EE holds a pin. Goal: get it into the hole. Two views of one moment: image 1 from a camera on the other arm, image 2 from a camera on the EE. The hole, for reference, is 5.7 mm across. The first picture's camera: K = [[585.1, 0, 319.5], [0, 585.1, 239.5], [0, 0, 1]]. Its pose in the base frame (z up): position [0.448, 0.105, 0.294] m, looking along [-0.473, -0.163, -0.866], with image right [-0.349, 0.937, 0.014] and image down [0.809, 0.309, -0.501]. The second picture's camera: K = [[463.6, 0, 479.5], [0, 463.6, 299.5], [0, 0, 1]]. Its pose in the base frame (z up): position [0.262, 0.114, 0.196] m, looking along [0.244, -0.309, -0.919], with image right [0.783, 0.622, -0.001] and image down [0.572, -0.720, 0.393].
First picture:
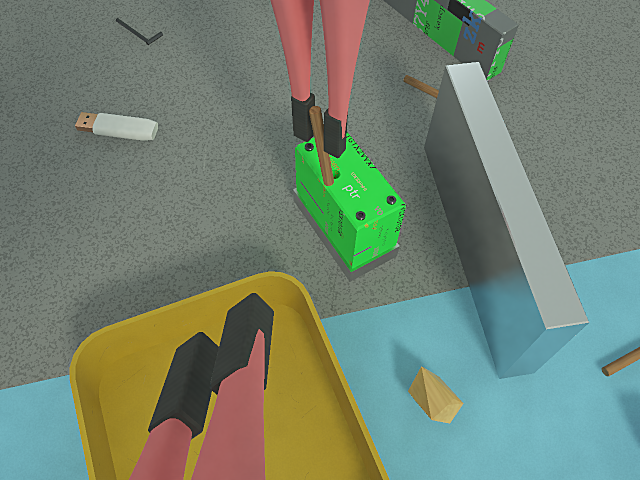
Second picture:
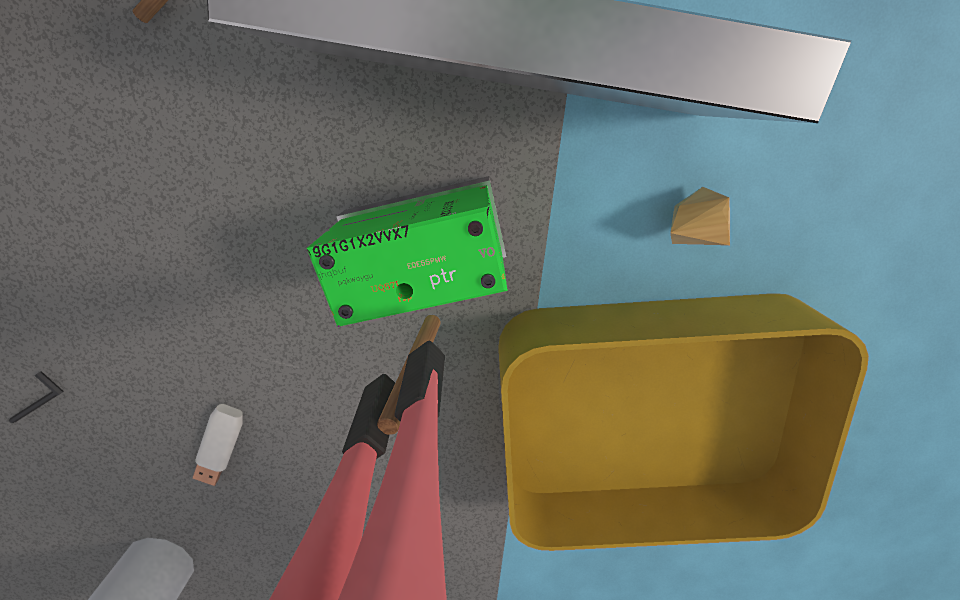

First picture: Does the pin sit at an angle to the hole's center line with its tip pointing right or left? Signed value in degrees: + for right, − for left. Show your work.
Tip at (328, 182)
30 mm back along its center line: (320, 138)
If it were straight, that would be at (330, 142)
The difference has a component of 10.7 px left
At about 2.26 px/mm, that's 10.7 / 2.26 = 4.7 mm
Its tail end leans asin(4.7 / 30) = 9° that way, so its tip points right
Final answer: 9
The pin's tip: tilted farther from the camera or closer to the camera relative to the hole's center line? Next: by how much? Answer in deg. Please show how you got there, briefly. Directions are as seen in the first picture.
Tip at (328, 182)
30 mm back along its center line: (320, 138)
If it were straight, that would be at (330, 142)
The difference has a component of 4.7 px farther from the camera
At about 1.77 px/mm, that's 4.7 / 1.77 = 2.7 mm
Its tail end leans asin(2.7 / 30) = 5° that way, so its tip points closer to the camera
Final answer: 5° closer
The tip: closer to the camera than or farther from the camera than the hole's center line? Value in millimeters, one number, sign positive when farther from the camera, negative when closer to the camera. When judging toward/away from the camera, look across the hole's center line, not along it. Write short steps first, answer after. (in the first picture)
The first picture: tip at (328, 182), hole at (334, 174)
The second picture: tip at (432, 321), hole at (404, 291)
Let g be the gap along the axis, d the offset away from the first picture's camera, and s the offset to the right in the first picture
s ≈ -2.7 mm
In the first picture it looks -4.1 mm out along the axis: 0.6 g + 0.8 d + 0.01 s = -4.1
In the second picture it looks 11.8 mm across the axis (right is positive): -1.0 d - 0.04 s = 11.8
Solving: g = 8.8 mm, d = -11.7 mm
Final answer: -11.7
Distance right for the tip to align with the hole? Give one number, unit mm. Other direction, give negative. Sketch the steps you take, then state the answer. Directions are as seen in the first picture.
Tip at (328, 182), hole at (334, 174)
Gap along the axis ≈ 9.0 mm
Pushed straight in, it lands at (328, 193)
Its miss has a component of 5.3 px left
Scale that way ≈ 1.99 px/mm
Offset = 5.3 / 1.99 = 2.7 mm
Final answer: 2.7
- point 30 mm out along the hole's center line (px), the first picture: (337, 135)
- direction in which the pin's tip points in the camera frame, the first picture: [0.14, 0.58, 0.80]
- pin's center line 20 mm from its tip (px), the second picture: (416, 358)
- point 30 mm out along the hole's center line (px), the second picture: (387, 332)
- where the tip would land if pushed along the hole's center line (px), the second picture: (435, 309)
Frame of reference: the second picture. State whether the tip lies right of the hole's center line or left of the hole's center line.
right
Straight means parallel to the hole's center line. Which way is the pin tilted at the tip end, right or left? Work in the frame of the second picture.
Right
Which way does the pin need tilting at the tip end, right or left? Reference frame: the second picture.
Left
